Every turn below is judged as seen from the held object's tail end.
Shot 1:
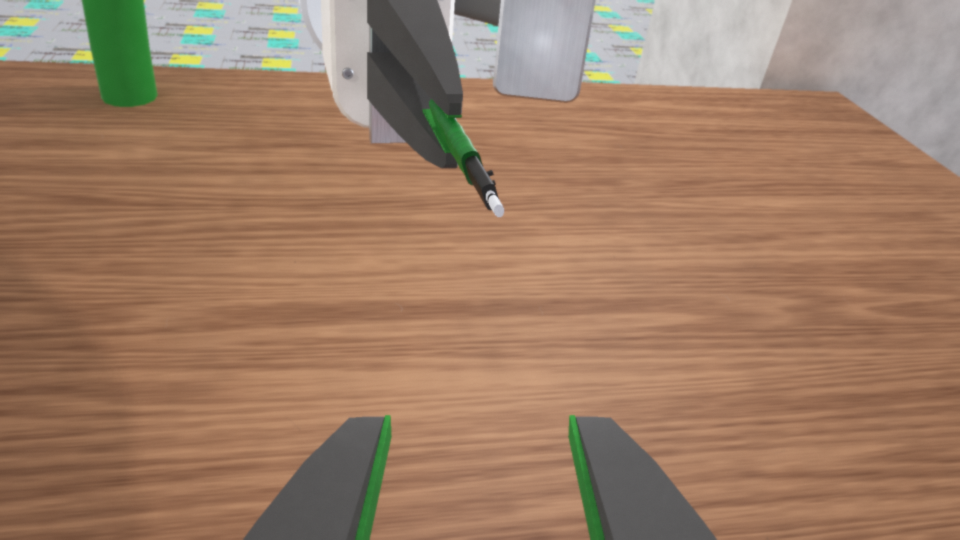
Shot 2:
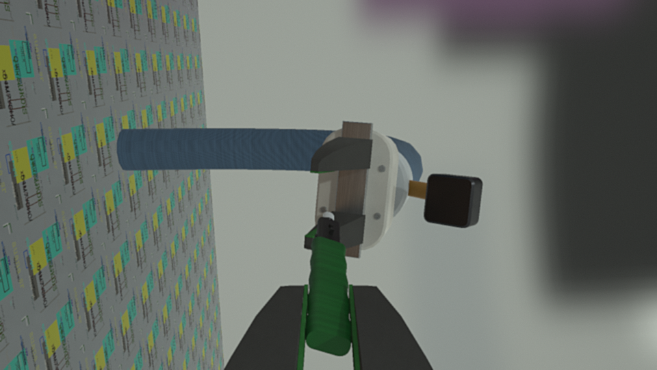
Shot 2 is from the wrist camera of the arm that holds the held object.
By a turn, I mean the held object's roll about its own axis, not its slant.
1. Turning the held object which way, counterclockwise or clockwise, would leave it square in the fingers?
Counterclockwise
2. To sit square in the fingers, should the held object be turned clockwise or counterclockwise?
Counterclockwise
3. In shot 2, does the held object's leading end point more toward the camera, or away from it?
Away
